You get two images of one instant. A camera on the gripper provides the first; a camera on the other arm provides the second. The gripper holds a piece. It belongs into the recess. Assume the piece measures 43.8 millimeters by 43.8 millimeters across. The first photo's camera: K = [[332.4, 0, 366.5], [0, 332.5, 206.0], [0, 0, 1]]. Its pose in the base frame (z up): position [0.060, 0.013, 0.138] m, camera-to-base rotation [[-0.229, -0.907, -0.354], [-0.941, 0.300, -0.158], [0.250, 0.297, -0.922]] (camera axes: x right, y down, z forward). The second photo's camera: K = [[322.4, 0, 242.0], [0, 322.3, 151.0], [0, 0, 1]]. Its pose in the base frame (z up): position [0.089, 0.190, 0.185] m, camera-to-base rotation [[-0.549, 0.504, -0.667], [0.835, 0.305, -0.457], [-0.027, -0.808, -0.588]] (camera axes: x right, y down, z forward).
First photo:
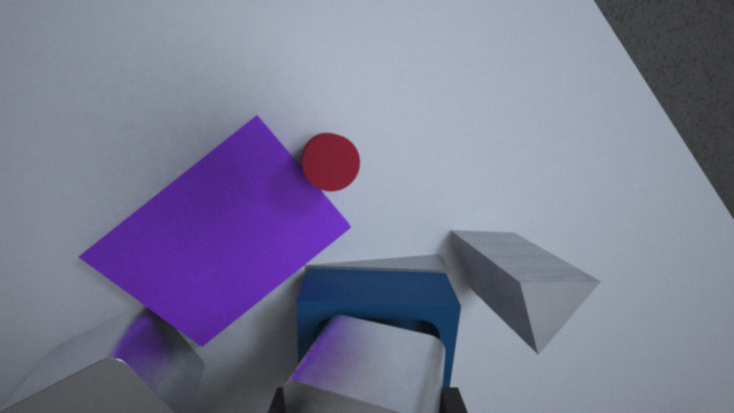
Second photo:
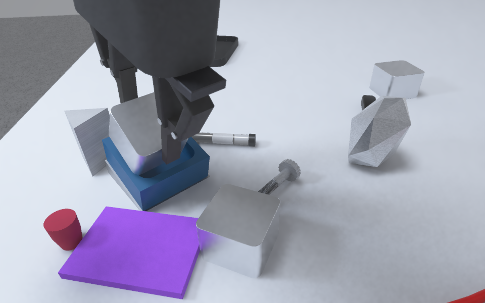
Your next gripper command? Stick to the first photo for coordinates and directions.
Tilt the piece's rear end 20° right, pivoting on its leading end. Turn it 2° clockwise, as seen from its rear end. Move the piece 3 mm left and 7 mm to the far side. Then push it straight in.
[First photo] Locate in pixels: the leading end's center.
x=383, y=372
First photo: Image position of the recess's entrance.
x=375, y=370
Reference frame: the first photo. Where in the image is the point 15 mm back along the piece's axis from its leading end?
x=370, y=405
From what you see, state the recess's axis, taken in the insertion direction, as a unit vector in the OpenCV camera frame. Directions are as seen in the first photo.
[0.00, -0.30, 0.95]
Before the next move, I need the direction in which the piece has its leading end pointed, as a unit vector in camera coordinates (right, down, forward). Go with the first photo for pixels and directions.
[0.33, -0.31, 0.89]
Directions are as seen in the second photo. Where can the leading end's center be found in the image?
x=146, y=142
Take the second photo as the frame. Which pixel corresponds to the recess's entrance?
x=156, y=148
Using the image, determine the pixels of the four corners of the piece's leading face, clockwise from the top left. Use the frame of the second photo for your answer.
x=105, y=131, x=155, y=112, x=183, y=153, x=135, y=177
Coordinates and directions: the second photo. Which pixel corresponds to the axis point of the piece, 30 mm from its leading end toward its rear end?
x=151, y=123
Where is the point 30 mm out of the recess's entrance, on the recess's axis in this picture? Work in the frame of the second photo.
x=153, y=120
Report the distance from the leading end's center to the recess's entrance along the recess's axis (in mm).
8 mm
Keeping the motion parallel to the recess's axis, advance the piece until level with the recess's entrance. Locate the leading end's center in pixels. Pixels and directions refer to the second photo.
x=146, y=149
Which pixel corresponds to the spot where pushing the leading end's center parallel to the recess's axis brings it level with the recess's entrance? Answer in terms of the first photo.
x=382, y=356
